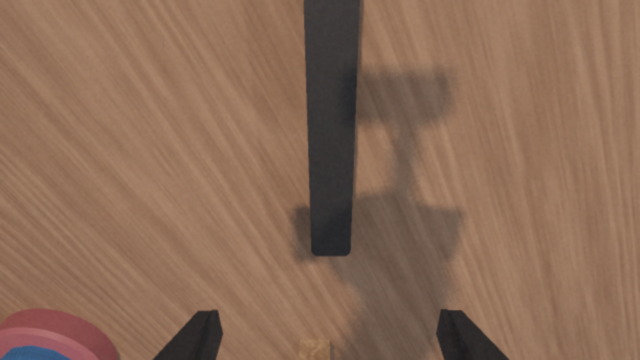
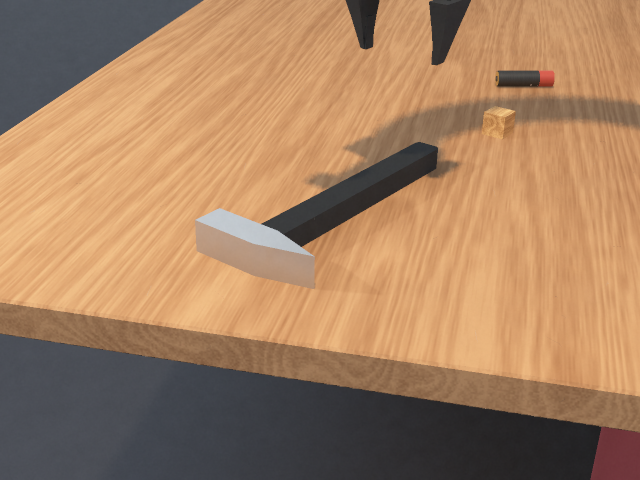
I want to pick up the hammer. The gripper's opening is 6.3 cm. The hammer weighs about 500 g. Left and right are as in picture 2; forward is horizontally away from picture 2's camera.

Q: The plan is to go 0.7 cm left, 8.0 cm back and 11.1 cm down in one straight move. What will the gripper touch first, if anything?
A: The hammer
